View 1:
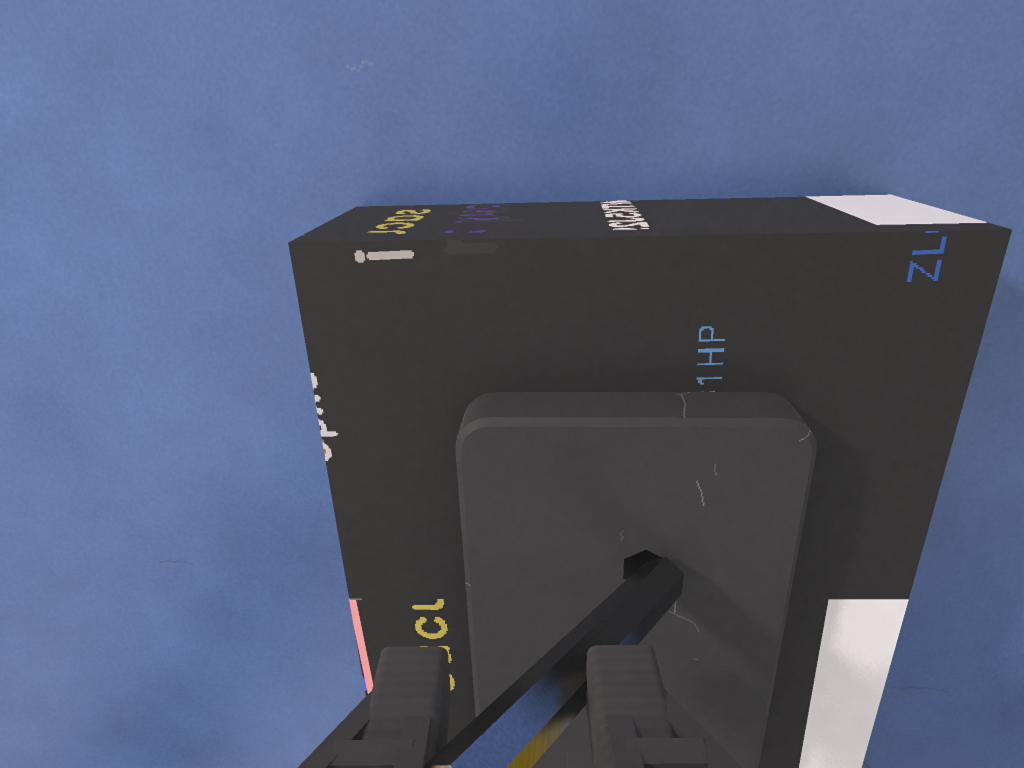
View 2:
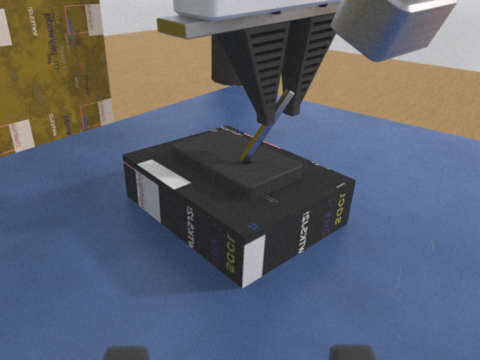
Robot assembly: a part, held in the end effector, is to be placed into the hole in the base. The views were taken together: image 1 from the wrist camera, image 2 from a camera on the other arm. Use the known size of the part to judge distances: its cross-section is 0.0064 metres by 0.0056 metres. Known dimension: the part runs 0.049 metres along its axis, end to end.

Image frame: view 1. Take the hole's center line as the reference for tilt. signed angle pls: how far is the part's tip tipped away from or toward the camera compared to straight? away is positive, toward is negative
+21.3°

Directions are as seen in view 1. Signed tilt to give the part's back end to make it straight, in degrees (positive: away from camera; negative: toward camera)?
+21.3°

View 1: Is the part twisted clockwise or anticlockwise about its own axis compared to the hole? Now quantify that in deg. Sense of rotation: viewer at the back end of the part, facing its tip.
1.2° clockwise

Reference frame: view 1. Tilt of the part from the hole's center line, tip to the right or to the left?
right

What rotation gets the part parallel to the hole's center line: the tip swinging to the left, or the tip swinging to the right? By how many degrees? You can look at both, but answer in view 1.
26.1° left

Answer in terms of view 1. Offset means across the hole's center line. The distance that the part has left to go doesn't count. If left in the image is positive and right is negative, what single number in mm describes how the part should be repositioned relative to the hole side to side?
+3 mm

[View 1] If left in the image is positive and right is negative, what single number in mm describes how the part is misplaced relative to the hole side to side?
-3 mm
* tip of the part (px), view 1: (665, 576)
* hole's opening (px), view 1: (644, 569)
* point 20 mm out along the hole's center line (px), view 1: (665, 682)
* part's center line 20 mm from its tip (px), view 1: (602, 640)
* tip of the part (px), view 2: (243, 160)
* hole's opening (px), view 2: (246, 162)
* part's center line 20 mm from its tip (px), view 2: (262, 133)
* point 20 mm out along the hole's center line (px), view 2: (247, 130)
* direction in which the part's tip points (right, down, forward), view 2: [-0.55, 0.80, 0.24]
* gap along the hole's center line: 2 mm
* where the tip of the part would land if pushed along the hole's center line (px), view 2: (243, 163)
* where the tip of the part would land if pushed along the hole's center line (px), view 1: (663, 568)
